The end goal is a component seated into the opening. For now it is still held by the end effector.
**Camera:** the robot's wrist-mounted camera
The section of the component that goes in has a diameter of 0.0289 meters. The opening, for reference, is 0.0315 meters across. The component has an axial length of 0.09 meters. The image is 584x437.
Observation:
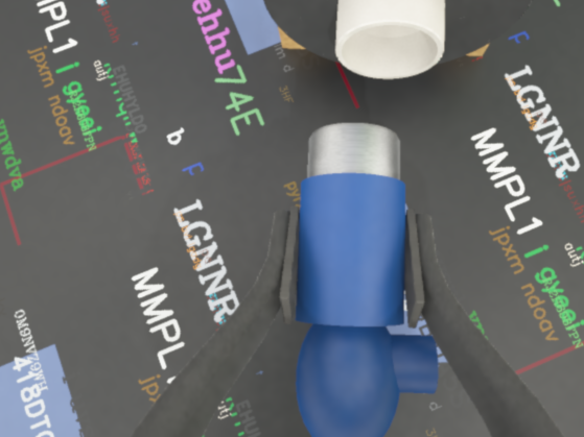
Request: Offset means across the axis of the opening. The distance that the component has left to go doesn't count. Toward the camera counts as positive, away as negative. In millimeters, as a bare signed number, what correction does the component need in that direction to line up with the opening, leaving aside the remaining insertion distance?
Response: -1.2
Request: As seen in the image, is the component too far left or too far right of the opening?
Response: Too far left
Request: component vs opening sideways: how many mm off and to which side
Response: 10.1 mm, left
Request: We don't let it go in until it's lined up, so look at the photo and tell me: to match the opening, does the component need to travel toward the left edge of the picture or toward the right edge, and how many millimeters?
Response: Toward the right edge, 10.1 mm
